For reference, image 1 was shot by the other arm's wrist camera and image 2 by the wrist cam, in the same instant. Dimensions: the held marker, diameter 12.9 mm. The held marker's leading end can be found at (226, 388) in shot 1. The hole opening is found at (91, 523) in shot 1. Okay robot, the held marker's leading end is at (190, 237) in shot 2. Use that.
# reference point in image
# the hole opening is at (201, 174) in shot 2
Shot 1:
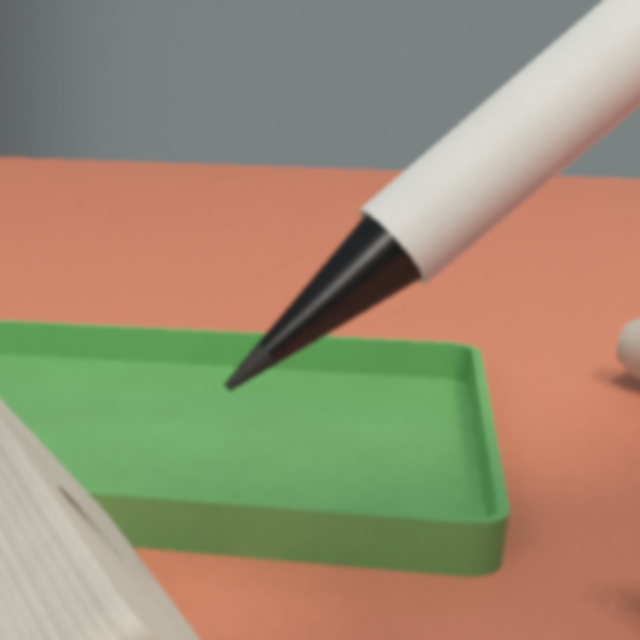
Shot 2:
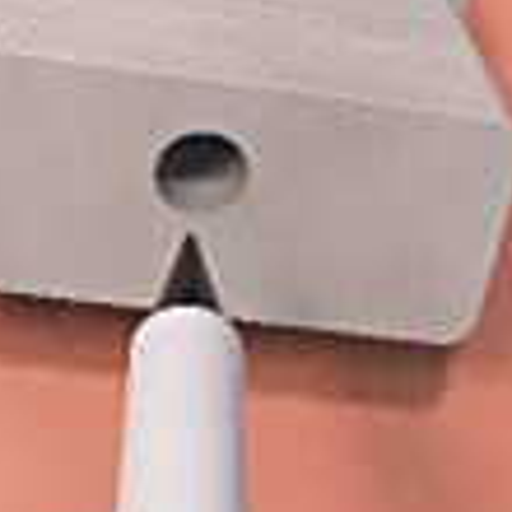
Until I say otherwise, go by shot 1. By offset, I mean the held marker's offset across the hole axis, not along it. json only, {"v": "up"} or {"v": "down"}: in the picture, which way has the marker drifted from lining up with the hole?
{"v": "up"}
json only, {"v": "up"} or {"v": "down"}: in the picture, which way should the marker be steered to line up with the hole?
{"v": "down"}
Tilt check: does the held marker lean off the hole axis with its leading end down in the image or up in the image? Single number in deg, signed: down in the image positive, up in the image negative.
-1
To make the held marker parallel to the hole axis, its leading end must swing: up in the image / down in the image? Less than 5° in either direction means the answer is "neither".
neither
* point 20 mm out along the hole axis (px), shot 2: (205, 241)
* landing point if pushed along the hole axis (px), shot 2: (186, 152)
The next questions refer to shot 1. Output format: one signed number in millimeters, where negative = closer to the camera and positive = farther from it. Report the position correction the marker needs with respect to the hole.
3.9
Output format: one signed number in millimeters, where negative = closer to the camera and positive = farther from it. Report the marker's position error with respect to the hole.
-3.9
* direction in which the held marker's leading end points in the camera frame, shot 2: [0.02, -0.51, 0.86]
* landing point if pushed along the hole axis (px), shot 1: (81, 514)
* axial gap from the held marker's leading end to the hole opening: 25.4 mm
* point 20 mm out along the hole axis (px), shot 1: (202, 426)
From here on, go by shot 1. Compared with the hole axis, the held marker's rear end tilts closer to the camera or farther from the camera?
closer
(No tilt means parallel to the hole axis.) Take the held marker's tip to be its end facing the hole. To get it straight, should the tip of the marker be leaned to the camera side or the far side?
Lean it 2° to the camera side.
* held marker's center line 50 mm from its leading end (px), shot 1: (535, 126)
